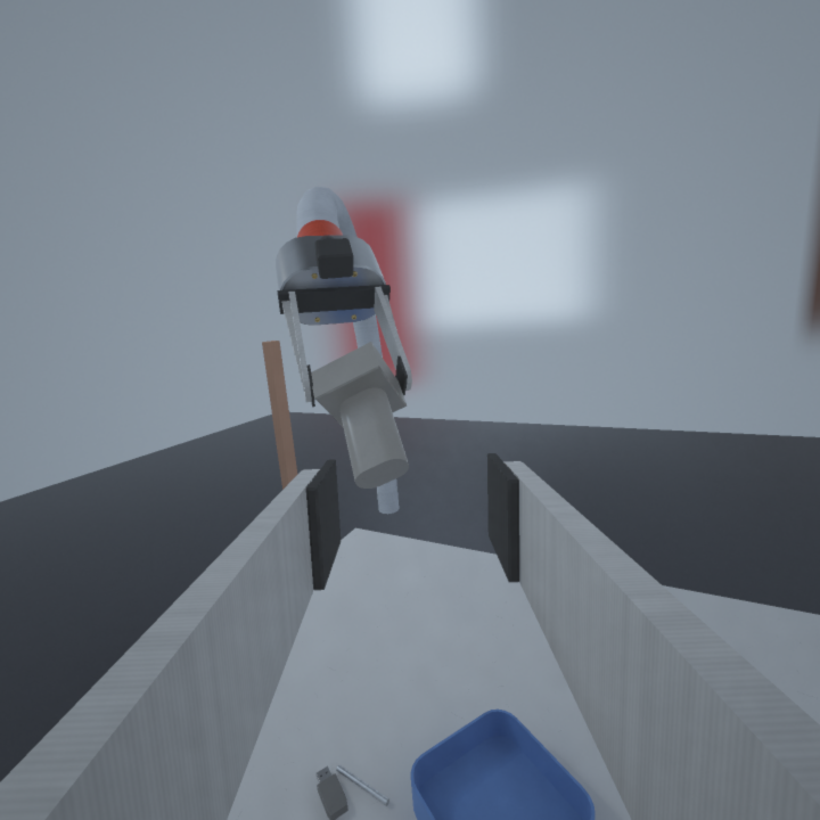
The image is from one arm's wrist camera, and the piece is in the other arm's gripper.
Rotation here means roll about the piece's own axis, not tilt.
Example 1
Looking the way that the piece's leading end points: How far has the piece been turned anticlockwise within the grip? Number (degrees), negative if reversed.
-28.7
